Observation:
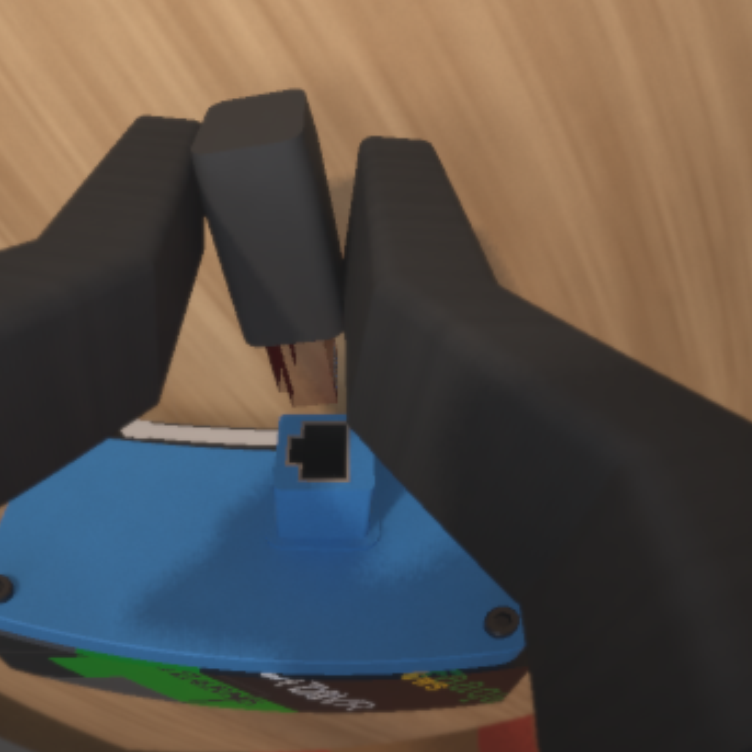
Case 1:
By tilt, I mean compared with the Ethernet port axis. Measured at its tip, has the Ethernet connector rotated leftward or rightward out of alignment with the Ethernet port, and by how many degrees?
Rightward, 10°
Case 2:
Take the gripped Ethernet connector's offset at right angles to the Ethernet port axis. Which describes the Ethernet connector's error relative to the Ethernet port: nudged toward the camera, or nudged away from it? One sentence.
It's nudged away from the camera.
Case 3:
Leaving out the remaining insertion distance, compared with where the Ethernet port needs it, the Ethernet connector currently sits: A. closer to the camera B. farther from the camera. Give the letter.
B
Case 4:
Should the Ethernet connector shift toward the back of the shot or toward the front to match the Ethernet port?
Toward the front
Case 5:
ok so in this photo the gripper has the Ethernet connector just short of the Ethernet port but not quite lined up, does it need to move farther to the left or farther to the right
farther to the right
